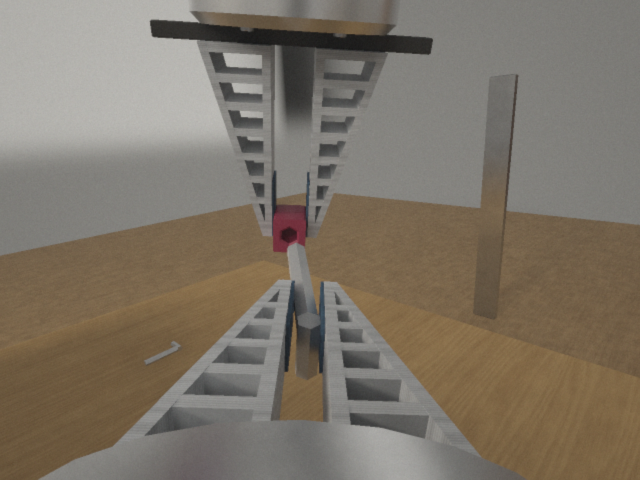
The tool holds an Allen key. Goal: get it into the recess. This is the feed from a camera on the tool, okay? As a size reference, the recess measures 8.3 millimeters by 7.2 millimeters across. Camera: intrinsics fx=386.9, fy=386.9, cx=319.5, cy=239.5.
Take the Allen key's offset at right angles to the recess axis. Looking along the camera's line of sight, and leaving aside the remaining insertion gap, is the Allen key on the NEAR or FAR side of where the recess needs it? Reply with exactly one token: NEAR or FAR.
NEAR
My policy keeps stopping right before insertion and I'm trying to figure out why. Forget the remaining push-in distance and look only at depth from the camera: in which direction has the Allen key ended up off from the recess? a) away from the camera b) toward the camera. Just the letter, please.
b
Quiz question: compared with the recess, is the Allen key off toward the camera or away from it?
Toward it
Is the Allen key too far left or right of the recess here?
right
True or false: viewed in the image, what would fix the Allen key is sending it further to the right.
False
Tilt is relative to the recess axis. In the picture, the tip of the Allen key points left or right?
left
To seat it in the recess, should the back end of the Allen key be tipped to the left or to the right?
left
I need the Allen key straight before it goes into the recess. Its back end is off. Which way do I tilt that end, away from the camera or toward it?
Toward the camera.
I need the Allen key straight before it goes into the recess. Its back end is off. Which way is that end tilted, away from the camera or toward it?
Away from the camera.
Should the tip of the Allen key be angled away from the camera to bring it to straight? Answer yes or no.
yes
